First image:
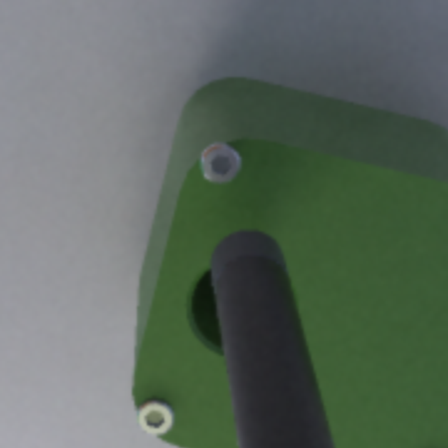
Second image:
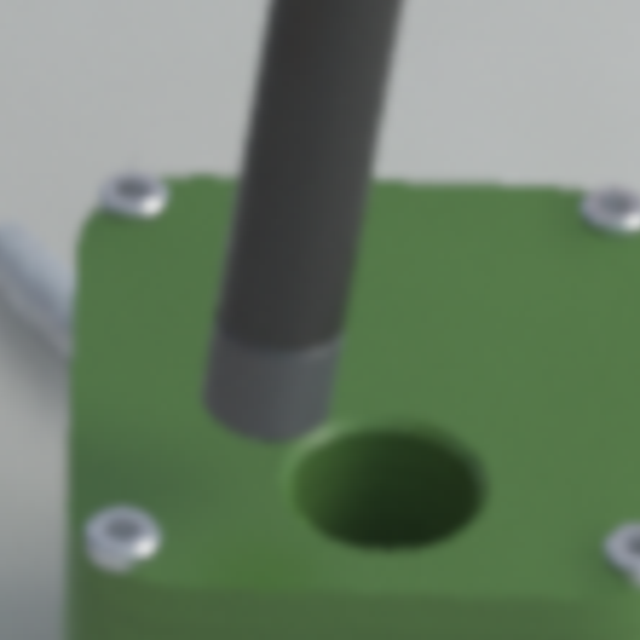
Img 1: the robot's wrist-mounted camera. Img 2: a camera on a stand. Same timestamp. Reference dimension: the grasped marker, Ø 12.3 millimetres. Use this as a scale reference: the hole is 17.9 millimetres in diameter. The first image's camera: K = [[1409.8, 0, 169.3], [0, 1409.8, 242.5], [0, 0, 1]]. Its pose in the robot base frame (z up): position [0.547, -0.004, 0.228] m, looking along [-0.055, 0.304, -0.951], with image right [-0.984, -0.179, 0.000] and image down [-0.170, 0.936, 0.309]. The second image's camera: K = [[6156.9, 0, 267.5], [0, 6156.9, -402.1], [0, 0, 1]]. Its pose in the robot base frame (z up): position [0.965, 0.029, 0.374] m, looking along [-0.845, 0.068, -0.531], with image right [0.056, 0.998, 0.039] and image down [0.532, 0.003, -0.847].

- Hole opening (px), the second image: [385, 482]
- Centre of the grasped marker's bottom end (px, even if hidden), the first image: [246, 260]
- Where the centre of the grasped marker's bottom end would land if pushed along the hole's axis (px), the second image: [259, 498]
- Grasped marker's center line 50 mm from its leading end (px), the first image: [280, 421]
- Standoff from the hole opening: 11 mm
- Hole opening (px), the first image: [242, 306]
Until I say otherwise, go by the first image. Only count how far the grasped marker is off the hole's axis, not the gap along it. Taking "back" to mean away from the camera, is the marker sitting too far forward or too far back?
too far forward
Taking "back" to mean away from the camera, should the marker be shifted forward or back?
back
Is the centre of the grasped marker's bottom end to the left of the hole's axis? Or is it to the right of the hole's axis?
Right
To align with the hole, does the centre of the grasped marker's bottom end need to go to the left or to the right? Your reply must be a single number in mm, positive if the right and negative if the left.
-2
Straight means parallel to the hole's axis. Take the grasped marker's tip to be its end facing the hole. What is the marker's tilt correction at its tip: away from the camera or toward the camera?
The tip needs 7° away from the camera.
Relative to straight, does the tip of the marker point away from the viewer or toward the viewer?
toward
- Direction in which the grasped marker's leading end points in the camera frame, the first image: [-0.04, -0.42, 0.91]
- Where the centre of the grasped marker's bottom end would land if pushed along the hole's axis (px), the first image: [243, 240]
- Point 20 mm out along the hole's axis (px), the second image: [395, 316]
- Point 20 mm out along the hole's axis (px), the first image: [248, 350]
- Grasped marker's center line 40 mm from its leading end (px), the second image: [327, 49]
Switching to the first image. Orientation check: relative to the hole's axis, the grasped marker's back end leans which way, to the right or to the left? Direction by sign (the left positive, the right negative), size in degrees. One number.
-1
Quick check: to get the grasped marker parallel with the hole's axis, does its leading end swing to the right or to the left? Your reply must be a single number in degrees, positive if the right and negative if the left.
1
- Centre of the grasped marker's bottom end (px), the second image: [263, 410]
